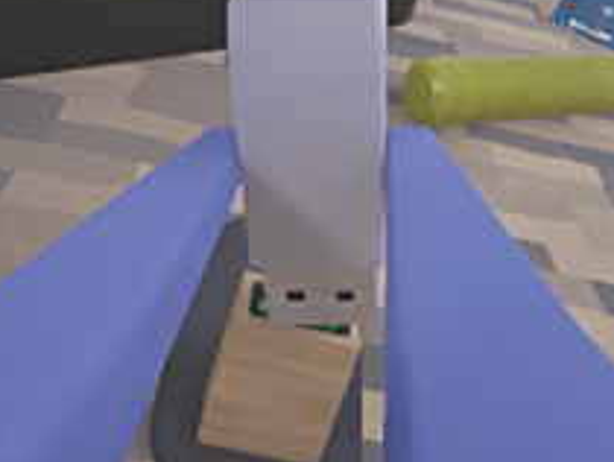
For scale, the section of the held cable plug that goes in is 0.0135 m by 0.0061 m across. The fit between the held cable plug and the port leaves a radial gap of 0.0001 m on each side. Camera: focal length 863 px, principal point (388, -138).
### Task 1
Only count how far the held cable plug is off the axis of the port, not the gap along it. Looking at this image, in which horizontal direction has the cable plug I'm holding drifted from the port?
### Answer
To the right.

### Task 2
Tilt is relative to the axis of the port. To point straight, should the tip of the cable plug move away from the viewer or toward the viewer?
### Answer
toward

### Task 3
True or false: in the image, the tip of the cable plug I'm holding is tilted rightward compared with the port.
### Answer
True

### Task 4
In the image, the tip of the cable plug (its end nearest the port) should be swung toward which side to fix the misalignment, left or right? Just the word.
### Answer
left

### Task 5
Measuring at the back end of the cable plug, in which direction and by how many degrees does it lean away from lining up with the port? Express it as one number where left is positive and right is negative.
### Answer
+15°

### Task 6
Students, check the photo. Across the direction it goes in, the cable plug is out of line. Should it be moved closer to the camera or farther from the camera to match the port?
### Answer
Farther
